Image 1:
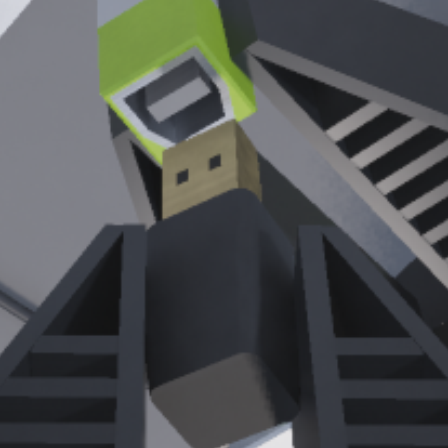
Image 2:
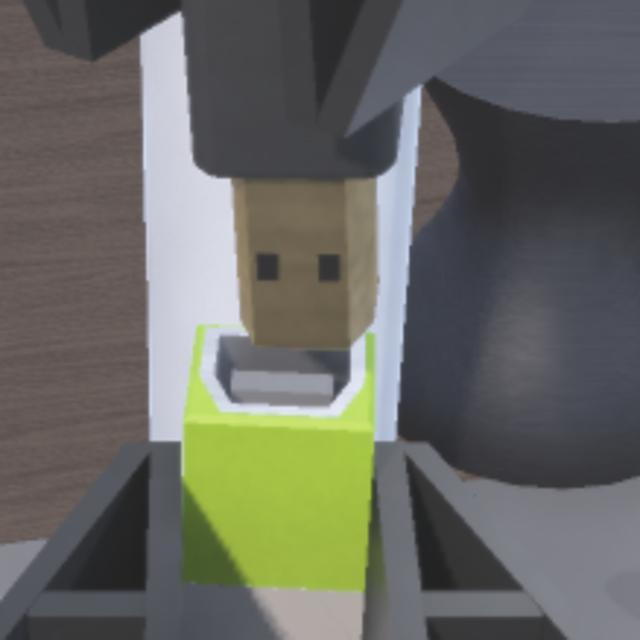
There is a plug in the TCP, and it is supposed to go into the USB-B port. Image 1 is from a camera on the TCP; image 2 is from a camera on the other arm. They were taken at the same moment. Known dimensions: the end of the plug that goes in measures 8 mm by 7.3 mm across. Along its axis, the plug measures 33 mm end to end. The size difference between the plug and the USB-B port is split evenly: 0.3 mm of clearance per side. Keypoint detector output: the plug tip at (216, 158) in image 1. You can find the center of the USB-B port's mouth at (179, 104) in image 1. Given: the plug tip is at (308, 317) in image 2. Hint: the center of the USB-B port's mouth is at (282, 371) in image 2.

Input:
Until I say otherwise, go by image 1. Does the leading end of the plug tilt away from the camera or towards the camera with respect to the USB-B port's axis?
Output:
Towards
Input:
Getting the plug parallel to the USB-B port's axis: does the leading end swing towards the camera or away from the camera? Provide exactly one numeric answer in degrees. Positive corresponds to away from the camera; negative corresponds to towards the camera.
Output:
2
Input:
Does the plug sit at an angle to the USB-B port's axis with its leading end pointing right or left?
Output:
Right
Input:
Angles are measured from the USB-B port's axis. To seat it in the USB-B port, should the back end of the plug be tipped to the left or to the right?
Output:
right
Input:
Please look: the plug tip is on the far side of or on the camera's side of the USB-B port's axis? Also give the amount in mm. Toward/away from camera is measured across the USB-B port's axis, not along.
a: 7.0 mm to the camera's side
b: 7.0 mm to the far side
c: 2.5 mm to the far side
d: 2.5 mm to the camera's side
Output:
c
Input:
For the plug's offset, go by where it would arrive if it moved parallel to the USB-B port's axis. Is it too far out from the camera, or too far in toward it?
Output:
Too far out from the camera, 2.5 mm.
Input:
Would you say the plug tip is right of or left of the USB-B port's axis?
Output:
Right
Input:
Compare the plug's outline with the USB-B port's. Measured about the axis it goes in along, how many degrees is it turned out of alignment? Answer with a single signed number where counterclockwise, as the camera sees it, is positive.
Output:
-3 degrees
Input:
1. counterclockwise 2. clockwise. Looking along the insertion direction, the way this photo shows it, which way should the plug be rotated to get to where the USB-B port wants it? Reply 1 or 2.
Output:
1
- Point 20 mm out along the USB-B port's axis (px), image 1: (191, 227)
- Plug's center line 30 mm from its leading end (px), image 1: (224, 381)
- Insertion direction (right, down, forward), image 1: [-0.05, -0.61, 0.79]
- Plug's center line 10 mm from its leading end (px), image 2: (301, 169)
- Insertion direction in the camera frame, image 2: [-0.01, 0.83, 0.56]
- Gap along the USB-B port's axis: 6.4 mm
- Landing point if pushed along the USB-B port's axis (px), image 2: (304, 405)
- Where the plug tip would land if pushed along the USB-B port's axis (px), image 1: (211, 121)
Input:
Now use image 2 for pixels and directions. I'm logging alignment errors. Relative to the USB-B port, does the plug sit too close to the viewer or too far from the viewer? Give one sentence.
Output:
It sits too close to the viewer.
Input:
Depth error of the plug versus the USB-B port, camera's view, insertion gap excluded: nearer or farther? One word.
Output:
nearer
